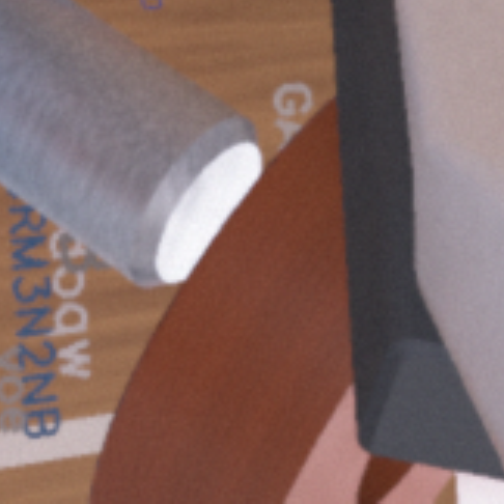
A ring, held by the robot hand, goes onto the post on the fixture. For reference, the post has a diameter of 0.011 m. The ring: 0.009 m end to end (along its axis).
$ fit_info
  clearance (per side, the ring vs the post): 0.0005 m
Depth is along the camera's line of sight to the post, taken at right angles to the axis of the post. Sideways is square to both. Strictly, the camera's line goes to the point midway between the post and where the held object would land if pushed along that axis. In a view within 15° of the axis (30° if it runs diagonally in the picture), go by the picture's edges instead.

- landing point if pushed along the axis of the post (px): (173, 228)
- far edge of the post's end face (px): (233, 230)
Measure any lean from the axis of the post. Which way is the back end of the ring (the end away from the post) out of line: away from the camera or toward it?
Away from the camera
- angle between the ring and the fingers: 55.5°
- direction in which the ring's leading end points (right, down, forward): [-0.78, -0.46, 0.43]
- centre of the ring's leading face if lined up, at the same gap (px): (315, 287)
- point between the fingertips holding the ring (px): (367, 265)
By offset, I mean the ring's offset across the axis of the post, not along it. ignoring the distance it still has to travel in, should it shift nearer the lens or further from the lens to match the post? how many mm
further from the lens, 3.1 mm
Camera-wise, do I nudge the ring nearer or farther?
farther
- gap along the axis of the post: 7.4 mm
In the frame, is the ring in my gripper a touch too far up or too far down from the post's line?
down
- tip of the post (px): (209, 212)
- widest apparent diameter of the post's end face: 161 px
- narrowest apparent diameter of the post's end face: 60 px
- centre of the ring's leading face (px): (280, 305)
